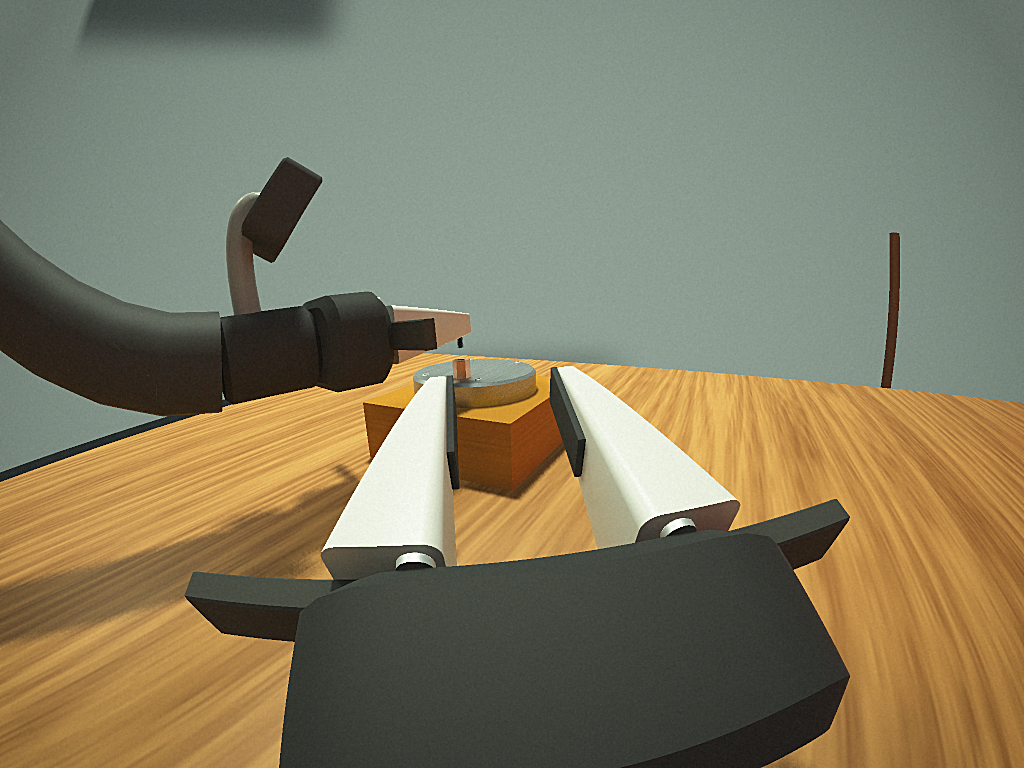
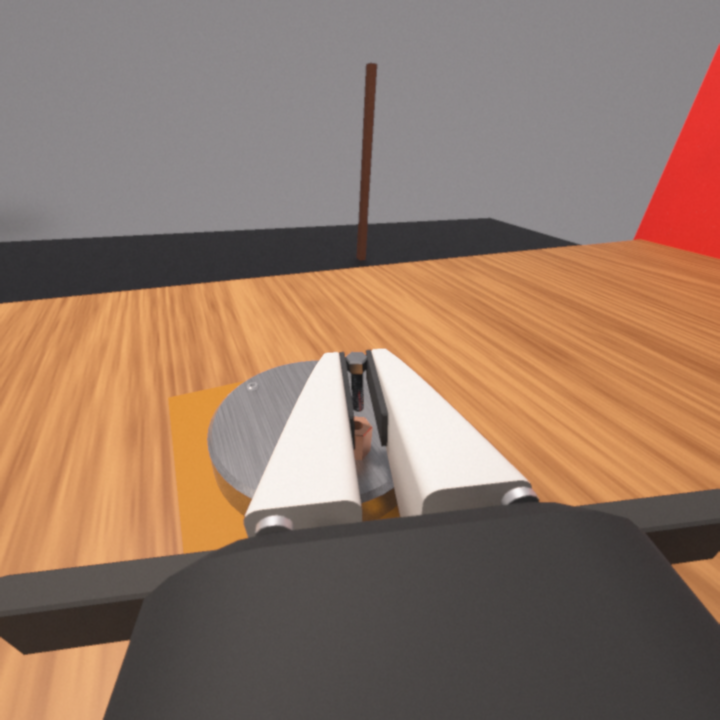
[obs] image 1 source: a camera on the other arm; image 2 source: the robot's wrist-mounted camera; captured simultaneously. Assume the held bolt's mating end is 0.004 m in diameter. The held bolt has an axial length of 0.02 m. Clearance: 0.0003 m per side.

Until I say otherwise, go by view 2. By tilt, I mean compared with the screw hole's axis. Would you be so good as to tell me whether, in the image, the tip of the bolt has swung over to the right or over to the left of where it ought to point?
It has swung 4° over to the right.
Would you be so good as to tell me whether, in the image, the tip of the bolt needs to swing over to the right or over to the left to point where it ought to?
It needs to swing 4° over to the left.
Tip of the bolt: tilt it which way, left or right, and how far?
4° to the left
